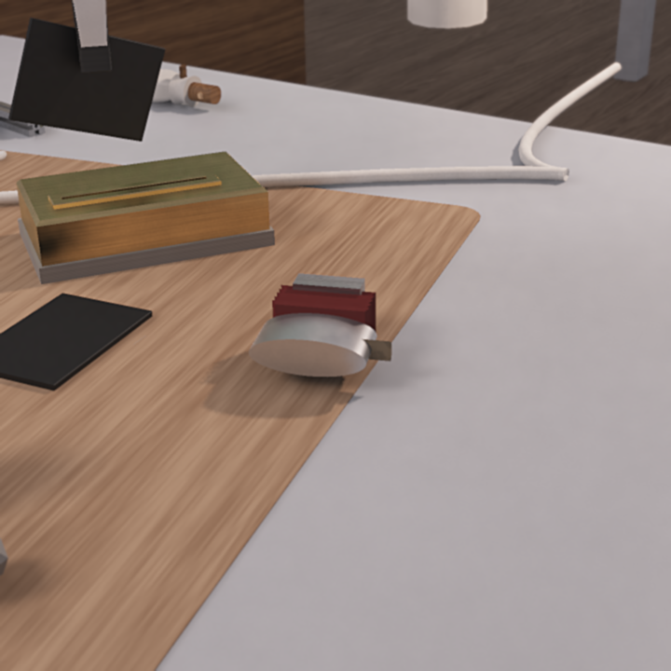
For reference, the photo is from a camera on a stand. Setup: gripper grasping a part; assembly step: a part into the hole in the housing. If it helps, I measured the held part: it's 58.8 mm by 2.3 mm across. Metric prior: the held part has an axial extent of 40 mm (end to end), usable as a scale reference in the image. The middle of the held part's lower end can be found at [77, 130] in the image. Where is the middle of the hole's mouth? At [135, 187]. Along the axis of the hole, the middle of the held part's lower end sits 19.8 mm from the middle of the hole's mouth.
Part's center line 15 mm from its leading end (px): [86, 95]
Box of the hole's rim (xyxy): [61, 176, 207, 199]
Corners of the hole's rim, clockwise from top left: [61, 196], [205, 176], [207, 178], [62, 199]
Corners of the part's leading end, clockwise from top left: [8, 118], [139, 140], [141, 141], [11, 120]
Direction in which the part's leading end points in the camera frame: [-0.29, 0.91, 0.30]
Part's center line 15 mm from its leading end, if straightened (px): [73, 94]
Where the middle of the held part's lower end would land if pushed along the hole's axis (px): [83, 177]
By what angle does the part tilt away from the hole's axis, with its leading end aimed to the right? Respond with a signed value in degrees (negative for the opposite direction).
-19
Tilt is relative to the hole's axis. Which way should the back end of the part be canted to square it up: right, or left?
It should be canted left.
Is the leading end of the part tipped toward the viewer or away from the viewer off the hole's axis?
Toward
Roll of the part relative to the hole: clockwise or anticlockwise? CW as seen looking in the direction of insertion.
Anticlockwise
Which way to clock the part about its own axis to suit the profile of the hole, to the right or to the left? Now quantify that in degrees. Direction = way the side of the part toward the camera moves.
14° left
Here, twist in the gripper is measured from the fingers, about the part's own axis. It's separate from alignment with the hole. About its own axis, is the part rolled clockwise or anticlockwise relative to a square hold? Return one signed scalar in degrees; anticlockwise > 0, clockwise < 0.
21
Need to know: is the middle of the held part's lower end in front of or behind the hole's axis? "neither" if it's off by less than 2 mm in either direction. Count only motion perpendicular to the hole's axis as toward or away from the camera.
Behind
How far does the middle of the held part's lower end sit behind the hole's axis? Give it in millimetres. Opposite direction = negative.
18
